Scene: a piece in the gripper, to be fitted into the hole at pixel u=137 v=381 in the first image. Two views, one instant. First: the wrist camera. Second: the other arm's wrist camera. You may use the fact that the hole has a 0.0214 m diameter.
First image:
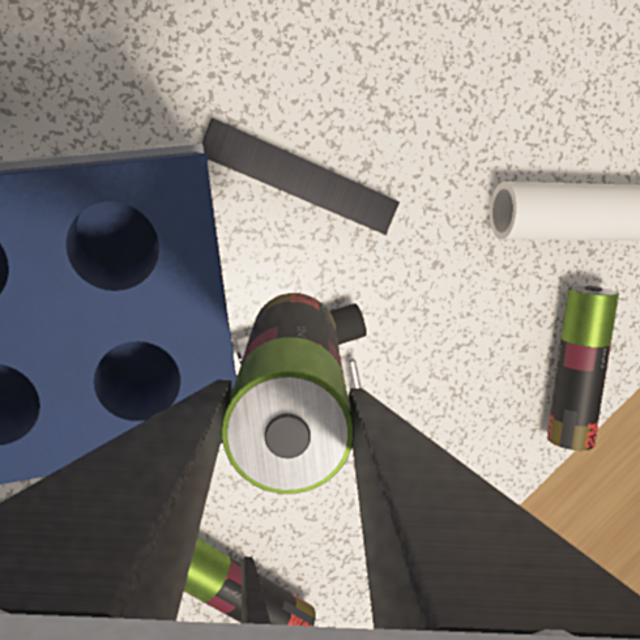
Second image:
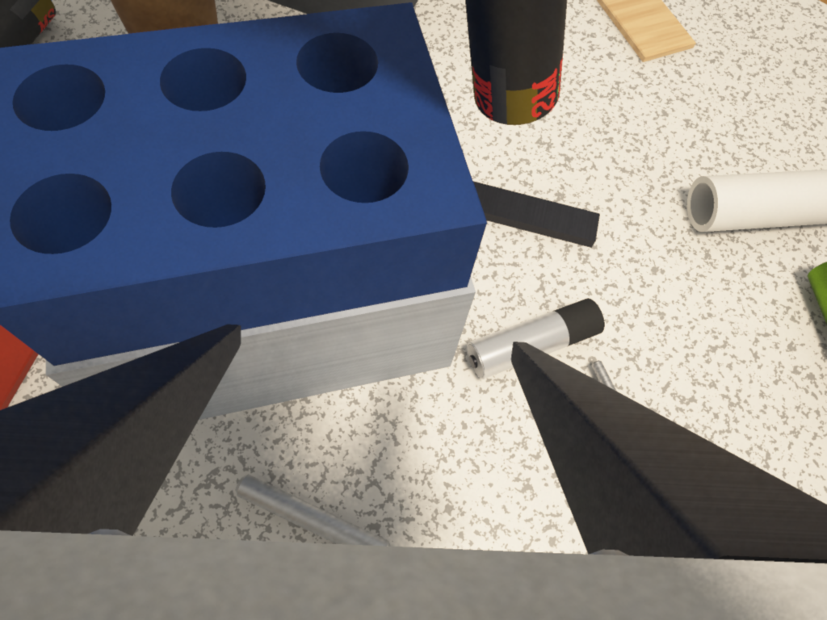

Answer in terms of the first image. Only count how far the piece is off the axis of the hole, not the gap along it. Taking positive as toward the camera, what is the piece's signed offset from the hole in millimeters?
+1.5 mm
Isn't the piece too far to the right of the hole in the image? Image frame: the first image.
Yes
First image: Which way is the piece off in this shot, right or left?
It's off to the right.
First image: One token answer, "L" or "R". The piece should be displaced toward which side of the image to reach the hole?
L
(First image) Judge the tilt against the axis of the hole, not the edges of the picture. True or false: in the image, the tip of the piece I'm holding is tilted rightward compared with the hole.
True
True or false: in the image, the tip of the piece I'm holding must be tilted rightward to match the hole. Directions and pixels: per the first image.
False
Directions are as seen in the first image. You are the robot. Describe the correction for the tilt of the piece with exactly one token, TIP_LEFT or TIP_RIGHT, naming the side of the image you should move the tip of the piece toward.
TIP_LEFT
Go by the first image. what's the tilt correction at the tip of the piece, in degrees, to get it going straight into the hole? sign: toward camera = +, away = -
+4.9°
